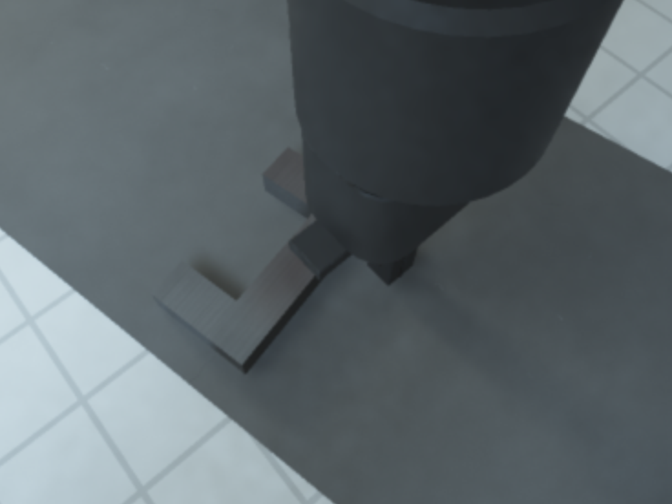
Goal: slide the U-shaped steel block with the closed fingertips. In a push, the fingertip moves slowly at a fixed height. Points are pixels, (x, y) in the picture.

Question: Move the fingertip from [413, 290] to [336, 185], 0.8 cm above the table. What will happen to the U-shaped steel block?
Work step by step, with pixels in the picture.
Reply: In the picture, it goes mostly up.
The center of mass is at [277, 260].
The push's line passes right of the center of mass.
Pushing up, right of the center of mass, turns it counterclockwise.
Answer: It slides, and turns counterclockwise by about 25° (seen from above).
